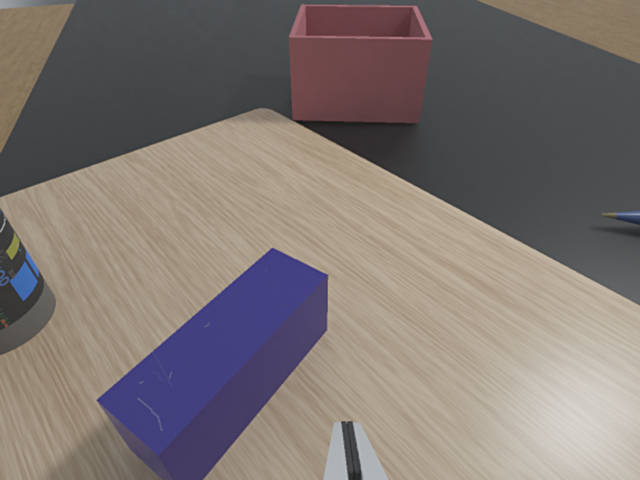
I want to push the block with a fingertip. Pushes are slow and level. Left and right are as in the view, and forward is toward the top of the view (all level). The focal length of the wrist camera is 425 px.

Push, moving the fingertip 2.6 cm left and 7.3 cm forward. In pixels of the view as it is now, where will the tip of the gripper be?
[286, 285]

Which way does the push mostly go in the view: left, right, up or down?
up

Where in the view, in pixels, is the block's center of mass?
[234, 358]

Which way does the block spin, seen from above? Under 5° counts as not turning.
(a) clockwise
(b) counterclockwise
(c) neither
b

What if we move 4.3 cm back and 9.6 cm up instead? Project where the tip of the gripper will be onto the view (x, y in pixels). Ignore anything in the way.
[388, 430]
